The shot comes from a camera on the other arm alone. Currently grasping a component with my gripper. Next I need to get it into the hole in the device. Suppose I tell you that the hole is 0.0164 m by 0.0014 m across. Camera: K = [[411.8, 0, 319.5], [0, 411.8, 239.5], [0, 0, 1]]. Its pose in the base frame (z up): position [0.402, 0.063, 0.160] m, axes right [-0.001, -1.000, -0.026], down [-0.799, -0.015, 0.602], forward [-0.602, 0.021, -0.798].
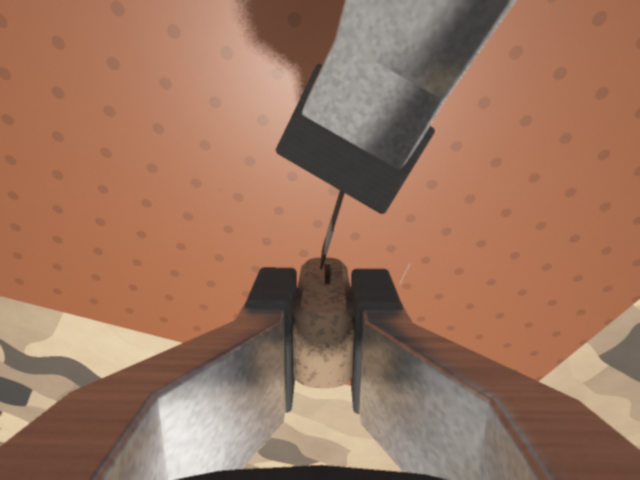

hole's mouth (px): [327, 272]
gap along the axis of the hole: 3.4 mm

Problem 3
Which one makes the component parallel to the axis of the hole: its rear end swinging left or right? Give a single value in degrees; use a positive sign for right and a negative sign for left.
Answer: -15

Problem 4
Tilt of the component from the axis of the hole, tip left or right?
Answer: left
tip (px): [322, 258]

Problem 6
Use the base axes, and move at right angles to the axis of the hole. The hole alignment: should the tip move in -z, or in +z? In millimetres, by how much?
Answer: +z, 1.3 mm

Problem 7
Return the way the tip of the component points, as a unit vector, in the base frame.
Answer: [-0.91, 0.26, 0.32]

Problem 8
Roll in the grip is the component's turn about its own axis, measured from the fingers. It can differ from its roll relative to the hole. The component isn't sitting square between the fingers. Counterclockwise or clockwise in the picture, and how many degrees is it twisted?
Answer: Counterclockwise, 10°

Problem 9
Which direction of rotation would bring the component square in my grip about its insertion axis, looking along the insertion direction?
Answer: Clockwise

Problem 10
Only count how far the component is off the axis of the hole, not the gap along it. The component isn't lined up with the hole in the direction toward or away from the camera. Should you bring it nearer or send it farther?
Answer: Nearer

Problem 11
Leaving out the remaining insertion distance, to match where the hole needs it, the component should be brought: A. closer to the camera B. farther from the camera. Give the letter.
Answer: A

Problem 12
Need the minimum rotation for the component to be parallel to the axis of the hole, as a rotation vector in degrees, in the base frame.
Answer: [6, 3, 14]

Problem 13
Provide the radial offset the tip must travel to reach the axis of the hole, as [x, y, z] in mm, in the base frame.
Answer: [0.5, -1.5, 1.3]
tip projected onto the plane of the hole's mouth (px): [321, 270]
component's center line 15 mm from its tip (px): [338, 203]

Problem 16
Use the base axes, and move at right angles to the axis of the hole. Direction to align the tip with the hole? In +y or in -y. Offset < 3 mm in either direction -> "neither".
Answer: neither
